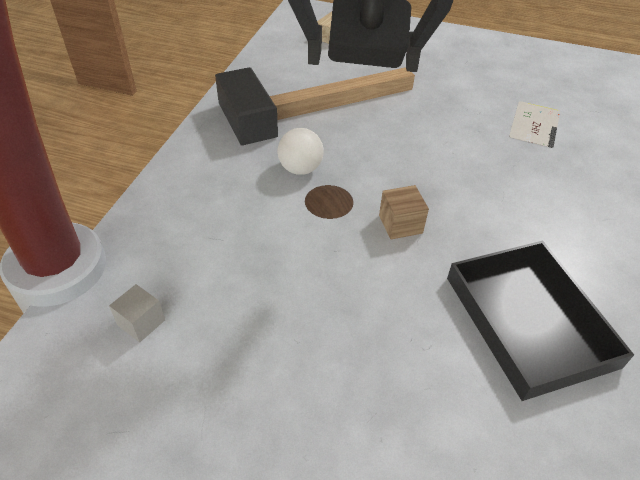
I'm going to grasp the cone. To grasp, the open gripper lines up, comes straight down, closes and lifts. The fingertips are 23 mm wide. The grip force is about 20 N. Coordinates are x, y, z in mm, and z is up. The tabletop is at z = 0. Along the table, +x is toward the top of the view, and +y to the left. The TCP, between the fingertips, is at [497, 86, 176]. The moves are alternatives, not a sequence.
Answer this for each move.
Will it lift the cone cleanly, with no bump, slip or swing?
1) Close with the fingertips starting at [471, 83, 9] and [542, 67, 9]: No
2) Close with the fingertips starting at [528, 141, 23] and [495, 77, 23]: No
